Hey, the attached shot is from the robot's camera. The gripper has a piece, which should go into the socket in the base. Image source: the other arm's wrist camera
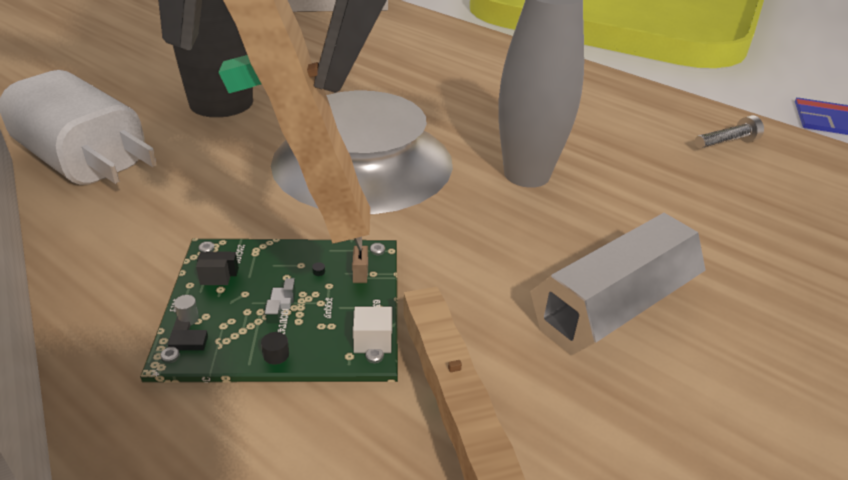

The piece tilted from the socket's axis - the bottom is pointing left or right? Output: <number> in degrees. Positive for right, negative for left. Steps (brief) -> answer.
Bottom at [360, 244]
50 mm back along its center line: [266, 22]
If it were straight, that would be at [354, 9]
The difference has a component of 88.9 px left
At about 6.09 px/mm, that's 88.9 / 6.09 = 14.6 mm
Its top leans asin(14.6 / 50) = 17° that way, so its bottom points right
Answer: 17
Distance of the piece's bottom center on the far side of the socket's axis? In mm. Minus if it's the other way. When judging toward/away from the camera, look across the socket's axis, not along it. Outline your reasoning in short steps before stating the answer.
Bottom at [360, 244], socket at [360, 254]
Gap along the axis ≈ 24.8 mm
Pushed straight in, it lands at [362, 327]
Its miss has a component of 72.9 px to the near side
Scale that way ≈ 2.7 px/mm
Offset = 72.9 / 2.7 = 27.0 mm
Answer: -27.0
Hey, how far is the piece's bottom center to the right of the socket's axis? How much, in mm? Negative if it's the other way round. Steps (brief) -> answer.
Bottom at [360, 244], socket at [360, 254]
Gap along the axis ≈ 24.8 mm
Pushed straight in, it lands at [362, 327]
Its miss has a component of 0.4 px right
Scale that way ≈ 4.02 px/mm
Offset = 0.4 / 4.02 = 0.1 mm
Answer: 0.1
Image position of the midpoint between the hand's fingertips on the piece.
[255, 62]
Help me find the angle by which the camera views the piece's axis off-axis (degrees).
53
